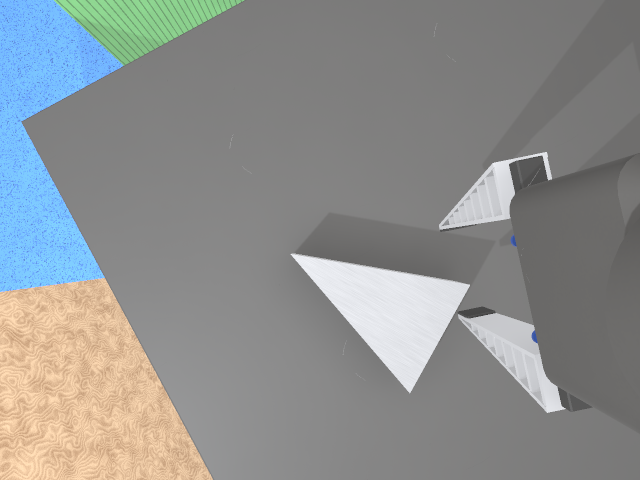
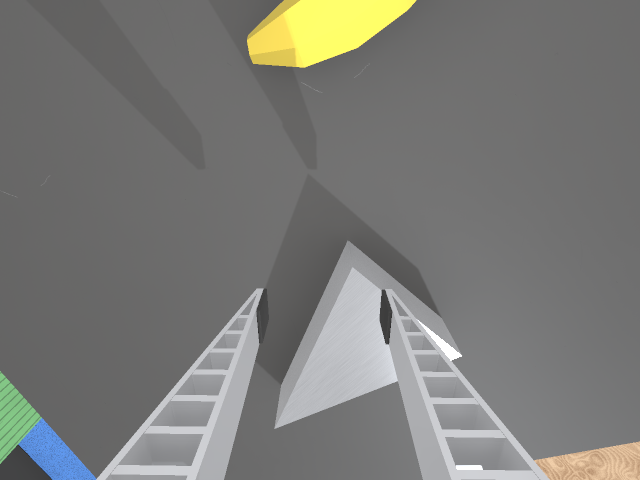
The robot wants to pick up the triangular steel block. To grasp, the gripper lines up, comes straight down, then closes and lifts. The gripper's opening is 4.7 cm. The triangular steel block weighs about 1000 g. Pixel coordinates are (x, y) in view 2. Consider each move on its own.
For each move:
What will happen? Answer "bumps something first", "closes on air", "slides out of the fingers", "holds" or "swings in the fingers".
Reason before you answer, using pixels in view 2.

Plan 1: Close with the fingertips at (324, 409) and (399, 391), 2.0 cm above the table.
Way in: clear.
Between the pads: nothing. They close 0.6 cm to the side of it.
Answer: closes on air

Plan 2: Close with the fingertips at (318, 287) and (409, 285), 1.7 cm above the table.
Way in: clear.
The fingers overlap it by 1.5 cm from their tips.
They meet a corner or a slope.
That's too steep for friction to hold.
Answer: slides out of the fingers
